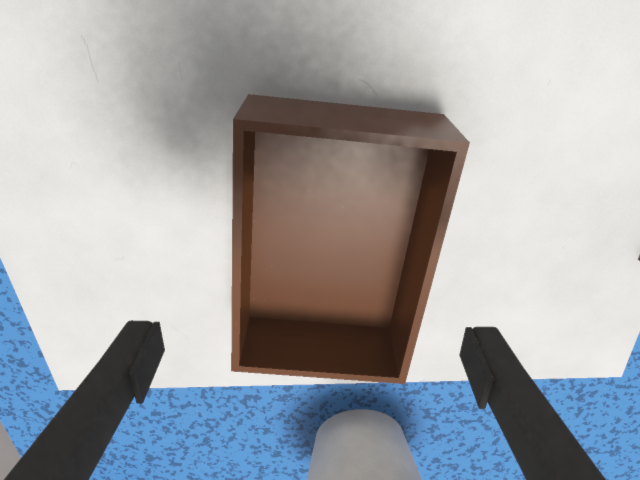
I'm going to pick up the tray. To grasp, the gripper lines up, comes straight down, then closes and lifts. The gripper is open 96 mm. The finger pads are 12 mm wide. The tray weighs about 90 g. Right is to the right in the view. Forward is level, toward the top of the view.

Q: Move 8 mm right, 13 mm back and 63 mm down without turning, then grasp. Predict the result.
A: It's held firmly, and lifts cleanly.

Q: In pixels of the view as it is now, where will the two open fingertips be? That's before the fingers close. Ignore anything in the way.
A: (227, 263) and (439, 267)

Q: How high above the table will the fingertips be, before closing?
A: 36 mm

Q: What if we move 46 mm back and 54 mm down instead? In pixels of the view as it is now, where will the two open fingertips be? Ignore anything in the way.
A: (213, 333) and (416, 336)

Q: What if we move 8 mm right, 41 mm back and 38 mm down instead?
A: (222, 348) and (441, 352)

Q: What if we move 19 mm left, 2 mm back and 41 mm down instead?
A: (146, 271) and (386, 275)

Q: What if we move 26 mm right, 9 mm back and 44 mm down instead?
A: (260, 279) and (492, 284)

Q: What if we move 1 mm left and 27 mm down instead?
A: (181, 286) and (439, 290)

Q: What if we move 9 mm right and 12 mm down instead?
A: (198, 311) and (477, 316)

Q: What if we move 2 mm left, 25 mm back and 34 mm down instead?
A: (193, 326) and (426, 330)

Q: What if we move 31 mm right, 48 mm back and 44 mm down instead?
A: (278, 350) and (488, 353)
